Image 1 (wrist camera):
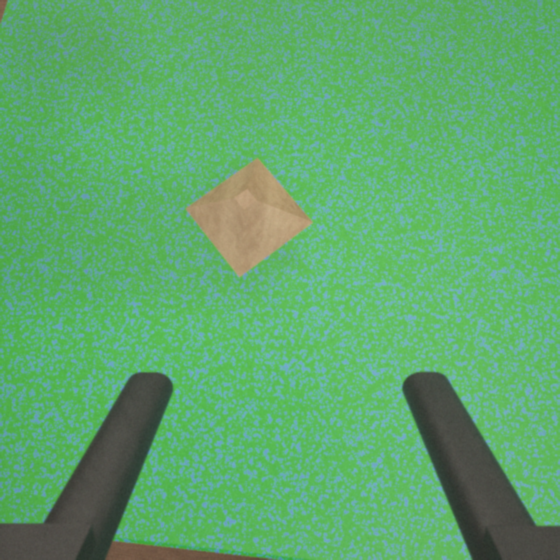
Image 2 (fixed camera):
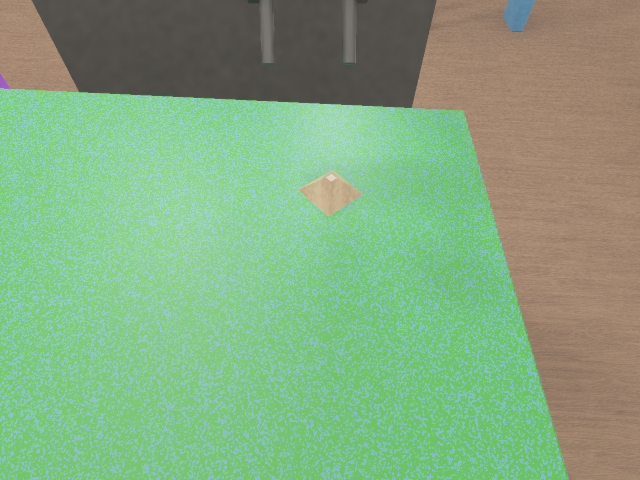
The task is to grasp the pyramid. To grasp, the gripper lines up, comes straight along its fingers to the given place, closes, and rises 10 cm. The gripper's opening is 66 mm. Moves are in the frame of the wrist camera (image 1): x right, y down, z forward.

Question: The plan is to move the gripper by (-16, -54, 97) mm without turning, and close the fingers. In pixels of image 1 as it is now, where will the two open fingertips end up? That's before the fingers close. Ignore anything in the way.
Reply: (187, 233) and (319, 233)

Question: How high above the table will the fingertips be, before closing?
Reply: 8 mm

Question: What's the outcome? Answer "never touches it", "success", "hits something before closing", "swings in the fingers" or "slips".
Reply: slips

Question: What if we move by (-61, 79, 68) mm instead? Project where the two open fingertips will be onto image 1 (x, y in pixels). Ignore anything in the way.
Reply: (70, 530) and (220, 531)

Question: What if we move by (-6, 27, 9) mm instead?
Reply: (162, 464) and (373, 464)

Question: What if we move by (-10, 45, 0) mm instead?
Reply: (139, 537) and (365, 539)

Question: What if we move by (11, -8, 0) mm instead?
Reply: (211, 355) and (437, 355)
